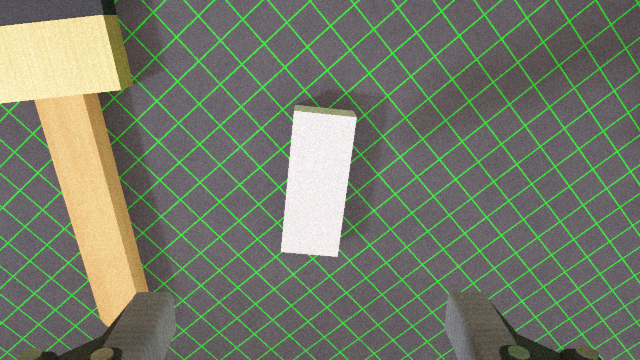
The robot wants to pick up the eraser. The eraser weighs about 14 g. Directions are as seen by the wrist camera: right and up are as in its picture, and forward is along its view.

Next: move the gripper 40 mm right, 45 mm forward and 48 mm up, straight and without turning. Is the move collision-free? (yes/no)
yes
